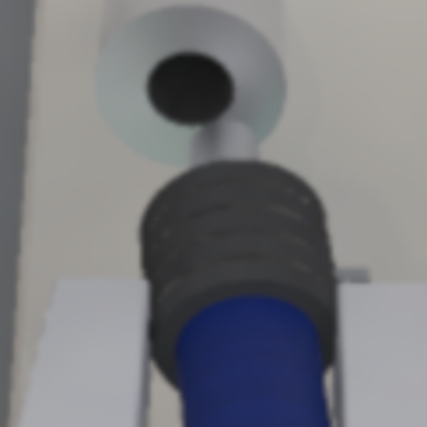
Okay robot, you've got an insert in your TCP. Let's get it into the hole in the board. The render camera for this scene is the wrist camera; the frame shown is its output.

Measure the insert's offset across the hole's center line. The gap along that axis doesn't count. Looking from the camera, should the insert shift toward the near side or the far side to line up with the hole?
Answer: Near side

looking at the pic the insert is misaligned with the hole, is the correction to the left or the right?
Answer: to the left

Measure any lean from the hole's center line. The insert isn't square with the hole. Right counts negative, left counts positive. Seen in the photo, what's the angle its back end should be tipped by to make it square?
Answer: 6°

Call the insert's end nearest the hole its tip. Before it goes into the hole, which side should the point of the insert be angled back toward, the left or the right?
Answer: It should be angled back toward the right.

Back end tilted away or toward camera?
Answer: away

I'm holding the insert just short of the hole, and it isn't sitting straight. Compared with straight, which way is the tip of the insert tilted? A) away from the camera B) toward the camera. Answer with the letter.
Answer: B
